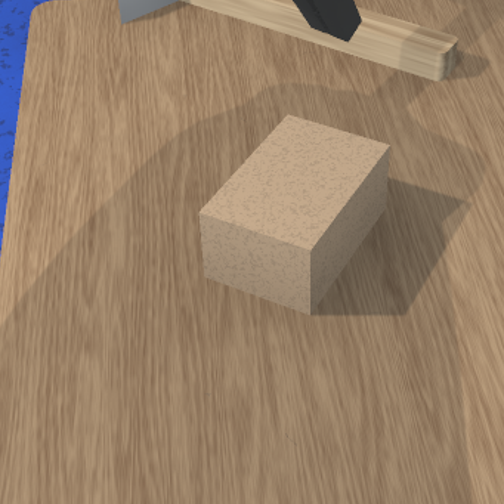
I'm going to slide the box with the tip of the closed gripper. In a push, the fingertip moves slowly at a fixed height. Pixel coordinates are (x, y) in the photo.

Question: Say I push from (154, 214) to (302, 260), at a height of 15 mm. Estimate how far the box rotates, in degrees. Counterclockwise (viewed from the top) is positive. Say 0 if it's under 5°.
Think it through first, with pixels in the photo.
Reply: In the photo, it goes mostly right.
The center of mass is at (298, 210). Projected to the push's height, it's at (298, 217).
The push's line passes below the center of mass.
Pushing right, below the center of mass, turns it counterclockwise.
Answer: 47
